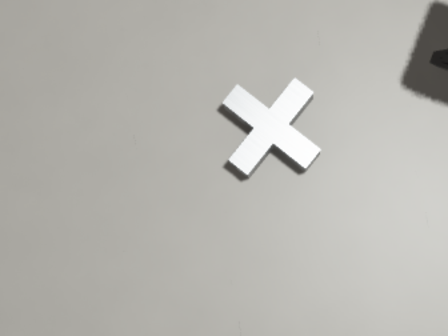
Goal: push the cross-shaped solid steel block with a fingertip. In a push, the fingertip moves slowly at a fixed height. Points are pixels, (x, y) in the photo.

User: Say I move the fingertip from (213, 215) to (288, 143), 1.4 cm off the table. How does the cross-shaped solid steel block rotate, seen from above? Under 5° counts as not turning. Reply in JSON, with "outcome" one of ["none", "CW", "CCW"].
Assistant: {"outcome": "CCW"}
